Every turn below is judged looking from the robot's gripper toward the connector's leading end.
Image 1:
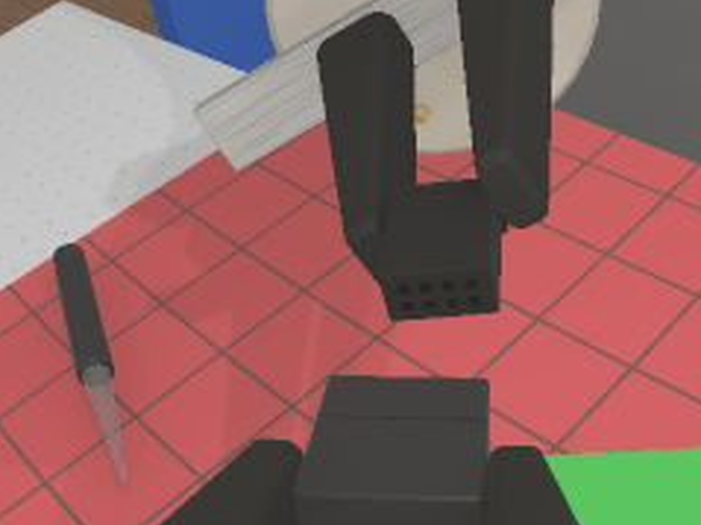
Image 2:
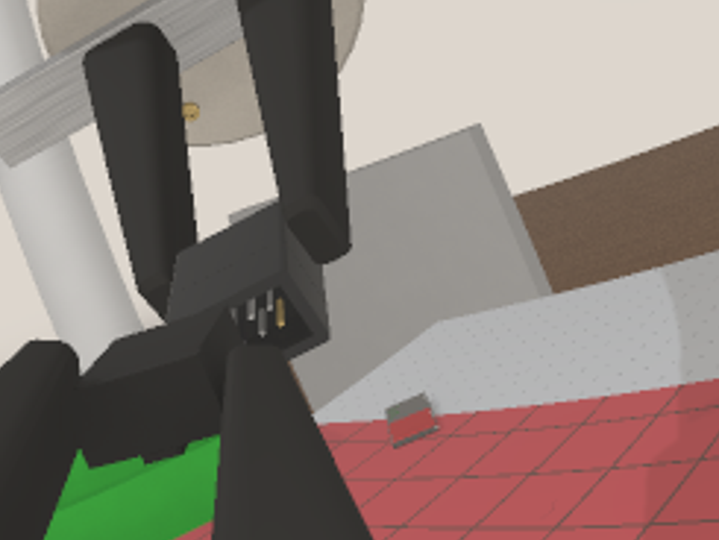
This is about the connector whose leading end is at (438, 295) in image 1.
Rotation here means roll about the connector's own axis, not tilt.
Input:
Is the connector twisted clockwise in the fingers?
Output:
no
